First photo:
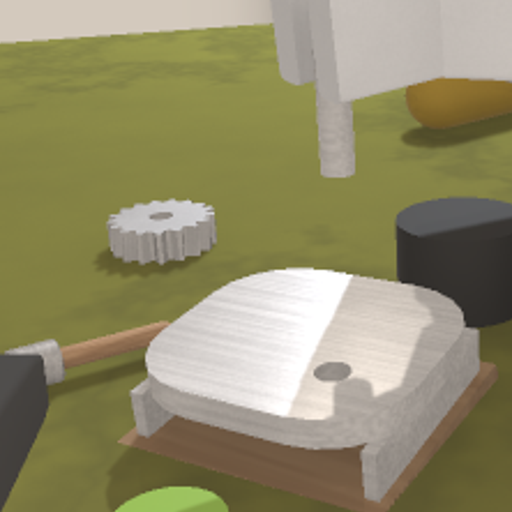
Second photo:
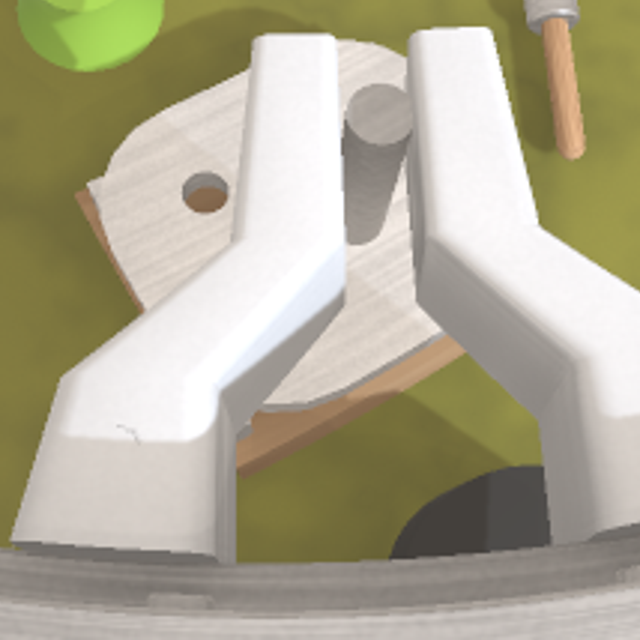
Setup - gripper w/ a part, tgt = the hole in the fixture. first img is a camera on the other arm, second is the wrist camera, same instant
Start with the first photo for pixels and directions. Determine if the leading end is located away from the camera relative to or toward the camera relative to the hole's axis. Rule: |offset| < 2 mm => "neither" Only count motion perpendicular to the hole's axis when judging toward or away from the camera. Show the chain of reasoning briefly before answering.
The first photo: leading end at [338, 172], hole at [332, 371]
The second photo: leading end at [356, 219], hole at [205, 192]
Let g be the gap along the axis, d the offset away from the first photo's camera, and s the offset to the right in the first photo
s ≈ 4.9 mm
In the first photo it looks 41.2 mm out along the axis: 0.86 g + 0.52 d - 0.01 s = 41.2
In the second photo it looks -7.1 mm out along the axis: 0.39 g - 0.57 d - 0.72 s = -7.1
Solving: g = 31.2 mm, d = 27.6 mm
Answer: away
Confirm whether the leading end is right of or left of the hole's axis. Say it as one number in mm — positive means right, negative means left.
4.9
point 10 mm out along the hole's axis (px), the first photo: [328, 327]
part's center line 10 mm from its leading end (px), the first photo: [335, 126]
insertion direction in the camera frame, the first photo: [0.07, 0.92, 0.38]
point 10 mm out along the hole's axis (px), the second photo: [201, 168]
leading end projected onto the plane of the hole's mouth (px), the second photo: [347, 289]
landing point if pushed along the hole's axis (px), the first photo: [349, 304]
